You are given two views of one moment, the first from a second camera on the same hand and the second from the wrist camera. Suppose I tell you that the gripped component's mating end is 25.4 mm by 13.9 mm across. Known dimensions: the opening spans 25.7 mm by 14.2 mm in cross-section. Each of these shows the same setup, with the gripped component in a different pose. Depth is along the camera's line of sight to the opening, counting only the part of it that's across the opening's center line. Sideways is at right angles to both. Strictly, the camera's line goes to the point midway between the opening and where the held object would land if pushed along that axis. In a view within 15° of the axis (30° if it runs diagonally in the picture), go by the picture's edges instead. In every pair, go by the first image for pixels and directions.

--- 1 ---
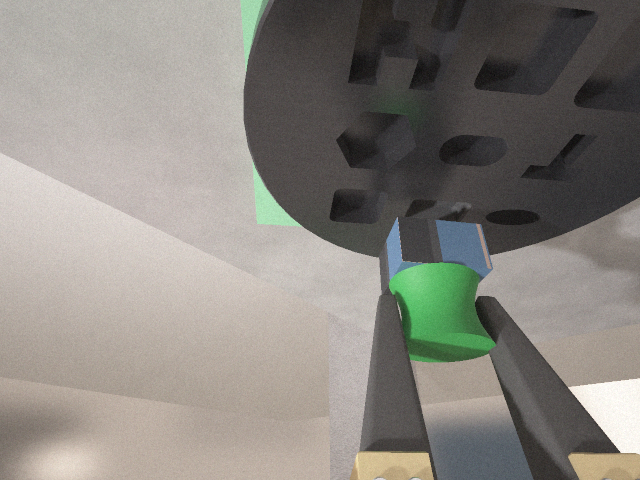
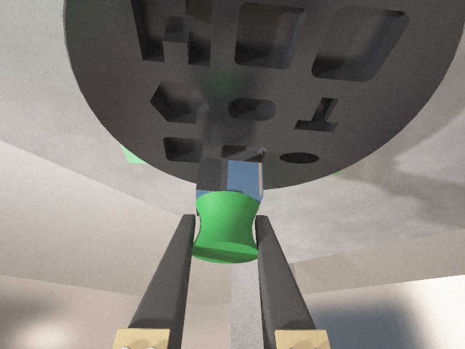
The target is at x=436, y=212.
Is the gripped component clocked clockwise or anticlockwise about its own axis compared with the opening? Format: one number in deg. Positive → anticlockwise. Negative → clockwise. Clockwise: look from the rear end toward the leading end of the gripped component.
0
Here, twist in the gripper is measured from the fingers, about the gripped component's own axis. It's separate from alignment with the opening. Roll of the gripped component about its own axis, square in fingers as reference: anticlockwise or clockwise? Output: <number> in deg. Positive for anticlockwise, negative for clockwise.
-4
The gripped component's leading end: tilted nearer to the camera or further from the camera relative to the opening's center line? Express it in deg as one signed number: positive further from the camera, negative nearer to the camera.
1
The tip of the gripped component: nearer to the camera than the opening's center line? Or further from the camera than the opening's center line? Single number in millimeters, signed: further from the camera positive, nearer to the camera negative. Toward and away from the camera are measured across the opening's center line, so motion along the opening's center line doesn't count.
-6
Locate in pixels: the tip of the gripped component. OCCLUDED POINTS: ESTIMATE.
x=423, y=222

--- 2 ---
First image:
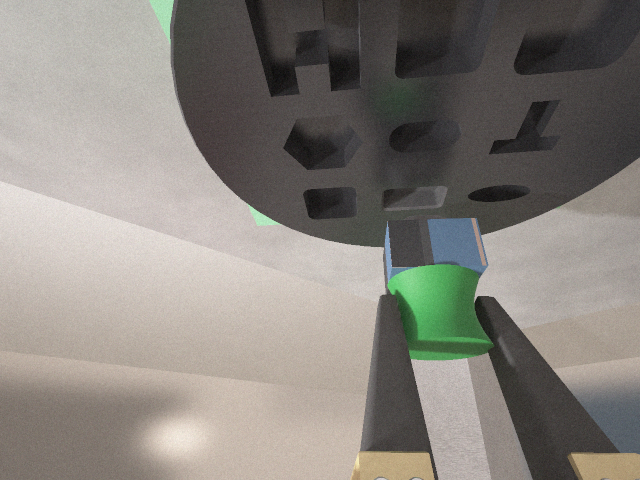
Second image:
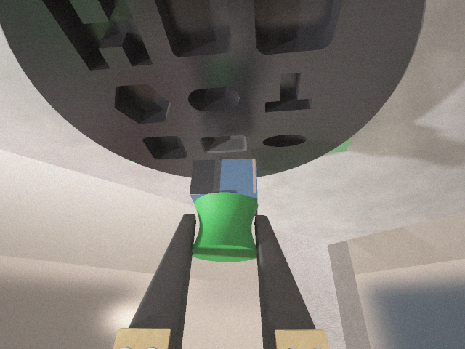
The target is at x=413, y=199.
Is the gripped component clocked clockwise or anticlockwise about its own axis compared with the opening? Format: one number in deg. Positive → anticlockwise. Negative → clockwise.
-1
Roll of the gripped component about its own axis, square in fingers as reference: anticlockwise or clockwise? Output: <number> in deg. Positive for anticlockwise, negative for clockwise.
7
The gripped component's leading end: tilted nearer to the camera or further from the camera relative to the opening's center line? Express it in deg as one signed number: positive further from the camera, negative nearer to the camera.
1
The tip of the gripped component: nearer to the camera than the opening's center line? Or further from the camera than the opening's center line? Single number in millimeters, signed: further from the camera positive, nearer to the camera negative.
1
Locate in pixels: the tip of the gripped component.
x=422, y=219

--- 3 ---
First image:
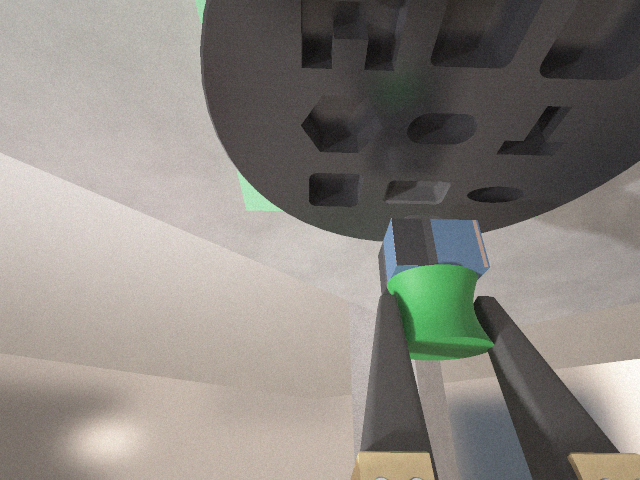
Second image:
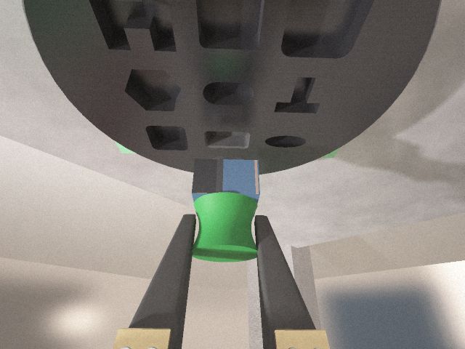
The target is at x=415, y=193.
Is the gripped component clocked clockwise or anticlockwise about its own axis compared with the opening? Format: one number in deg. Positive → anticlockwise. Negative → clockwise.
0
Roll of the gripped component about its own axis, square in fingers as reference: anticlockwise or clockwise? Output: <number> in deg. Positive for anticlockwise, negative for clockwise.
0
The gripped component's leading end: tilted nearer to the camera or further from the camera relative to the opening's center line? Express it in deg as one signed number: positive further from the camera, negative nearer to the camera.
0
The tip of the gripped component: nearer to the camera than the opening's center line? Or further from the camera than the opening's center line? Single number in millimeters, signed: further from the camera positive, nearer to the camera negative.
0
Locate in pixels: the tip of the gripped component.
x=420, y=219

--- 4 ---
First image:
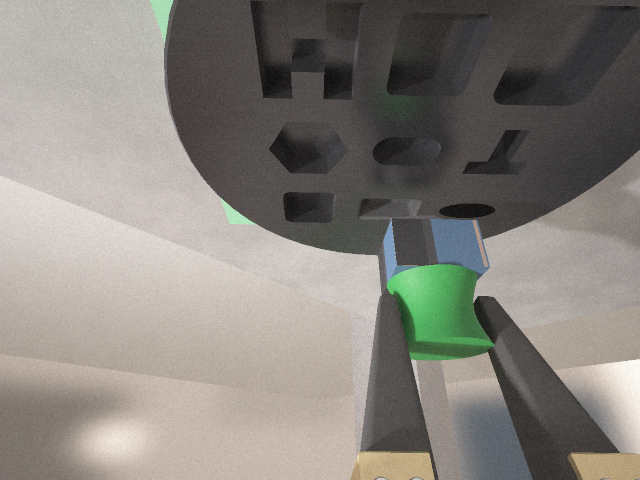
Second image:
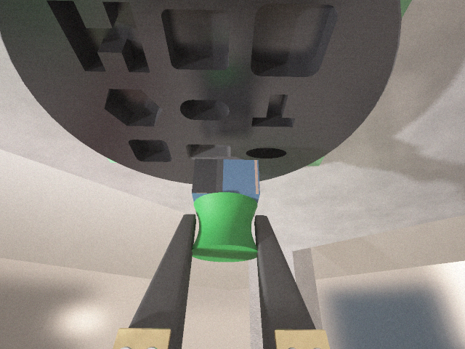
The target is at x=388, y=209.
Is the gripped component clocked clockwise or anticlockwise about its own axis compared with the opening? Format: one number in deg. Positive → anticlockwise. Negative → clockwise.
-1
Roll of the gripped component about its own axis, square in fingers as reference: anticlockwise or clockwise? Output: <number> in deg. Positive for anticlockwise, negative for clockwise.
0
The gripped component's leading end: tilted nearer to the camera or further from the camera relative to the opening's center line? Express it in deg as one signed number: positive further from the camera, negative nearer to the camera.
0
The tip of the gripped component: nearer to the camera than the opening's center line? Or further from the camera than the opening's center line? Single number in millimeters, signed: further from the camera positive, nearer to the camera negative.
-3
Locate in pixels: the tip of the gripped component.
x=420, y=219

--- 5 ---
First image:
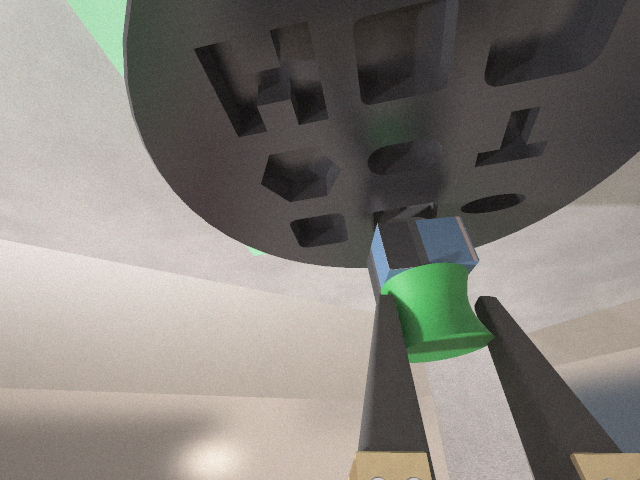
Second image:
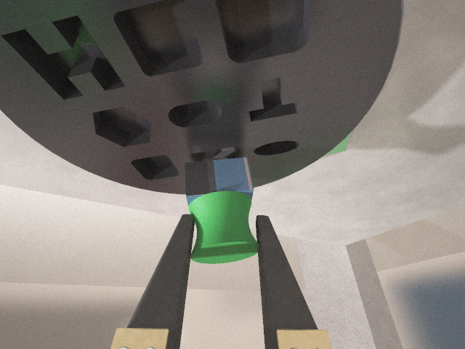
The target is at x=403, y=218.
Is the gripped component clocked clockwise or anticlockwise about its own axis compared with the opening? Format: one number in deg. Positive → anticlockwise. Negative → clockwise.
-13
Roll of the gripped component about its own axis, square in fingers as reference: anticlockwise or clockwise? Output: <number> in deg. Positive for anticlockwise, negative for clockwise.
0
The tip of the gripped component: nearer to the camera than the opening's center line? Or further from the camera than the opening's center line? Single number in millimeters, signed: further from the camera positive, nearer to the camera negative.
2
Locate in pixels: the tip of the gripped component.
x=404, y=222
